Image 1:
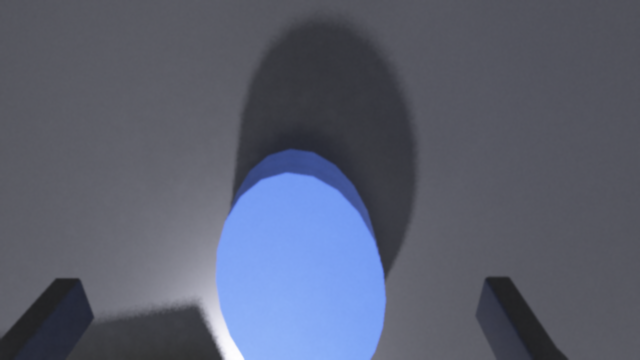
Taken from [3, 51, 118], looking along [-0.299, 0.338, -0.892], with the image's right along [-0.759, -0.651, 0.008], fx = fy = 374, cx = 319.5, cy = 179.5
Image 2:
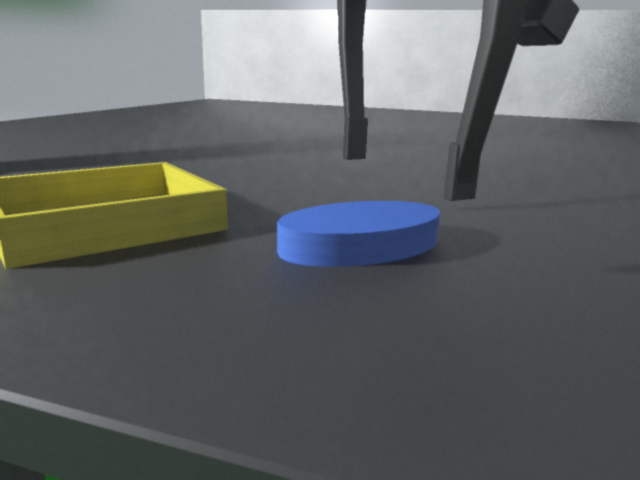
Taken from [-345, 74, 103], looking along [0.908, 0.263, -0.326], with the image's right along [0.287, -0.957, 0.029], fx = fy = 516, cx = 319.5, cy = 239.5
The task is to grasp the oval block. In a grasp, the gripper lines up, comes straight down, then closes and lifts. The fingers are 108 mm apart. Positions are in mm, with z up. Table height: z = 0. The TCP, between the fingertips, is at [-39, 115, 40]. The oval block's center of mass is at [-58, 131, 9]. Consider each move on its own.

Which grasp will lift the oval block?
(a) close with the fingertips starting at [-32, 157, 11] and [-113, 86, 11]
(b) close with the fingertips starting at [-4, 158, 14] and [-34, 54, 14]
(a)

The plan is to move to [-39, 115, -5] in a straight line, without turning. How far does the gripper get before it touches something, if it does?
About 41 mm

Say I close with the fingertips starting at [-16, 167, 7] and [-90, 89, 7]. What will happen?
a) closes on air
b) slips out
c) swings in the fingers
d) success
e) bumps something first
d
